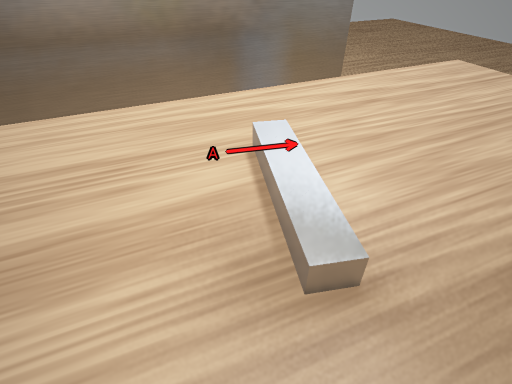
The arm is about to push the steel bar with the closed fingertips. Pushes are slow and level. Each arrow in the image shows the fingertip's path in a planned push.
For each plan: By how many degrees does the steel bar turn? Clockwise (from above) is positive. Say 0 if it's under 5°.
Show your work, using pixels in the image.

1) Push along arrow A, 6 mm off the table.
Center of mass: (292, 183)
Path: (227, 151) to (295, 144)
Looking along the push, its line passes 59 mm left of the center of mass.
Pushing on the left turns it clockwise.
Answer: 28
